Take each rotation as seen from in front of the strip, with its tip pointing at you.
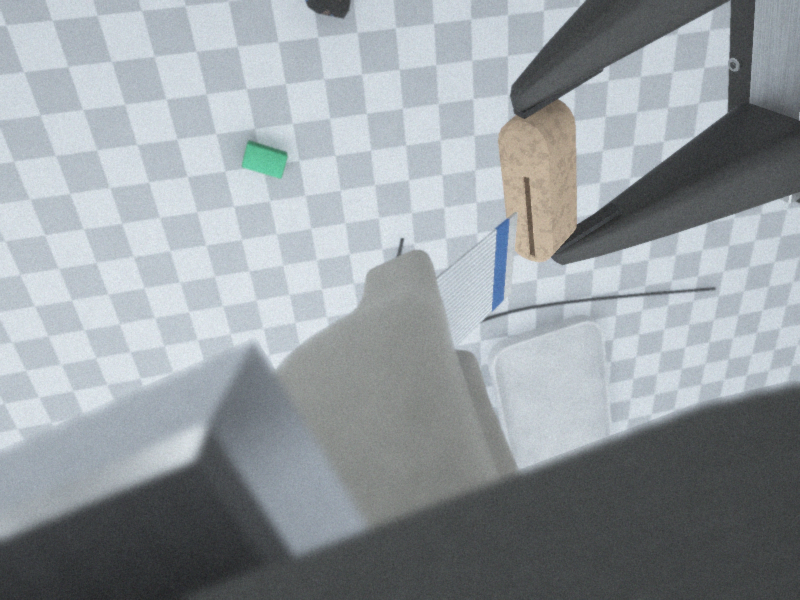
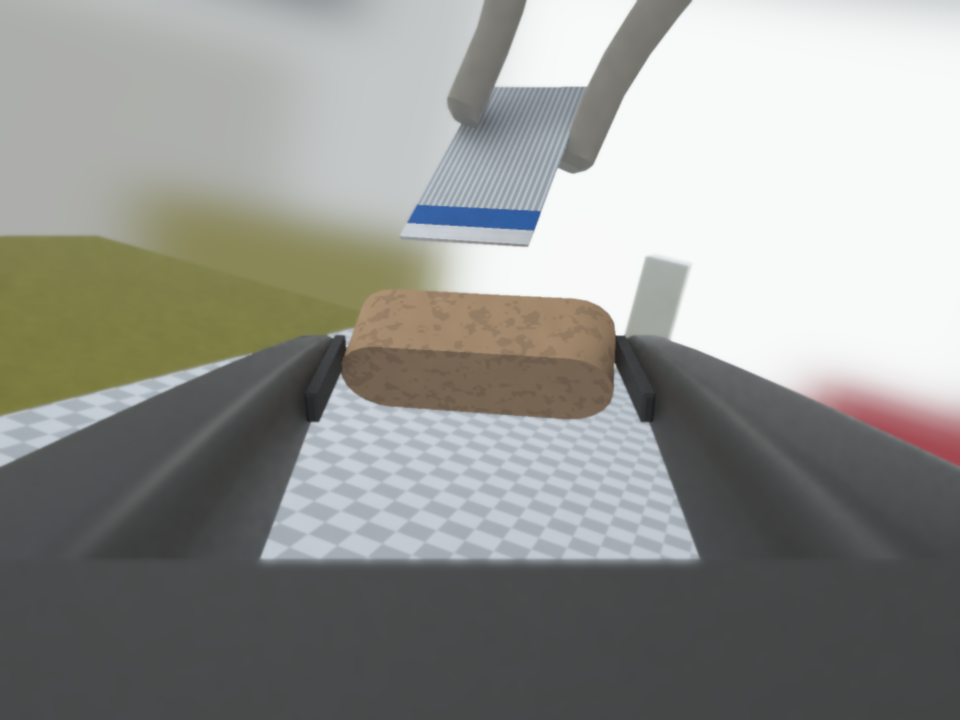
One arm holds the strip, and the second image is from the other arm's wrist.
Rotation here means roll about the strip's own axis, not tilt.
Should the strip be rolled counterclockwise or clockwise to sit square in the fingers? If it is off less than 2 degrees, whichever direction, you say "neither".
Clockwise
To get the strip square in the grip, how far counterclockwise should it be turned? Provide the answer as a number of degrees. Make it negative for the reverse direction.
-28
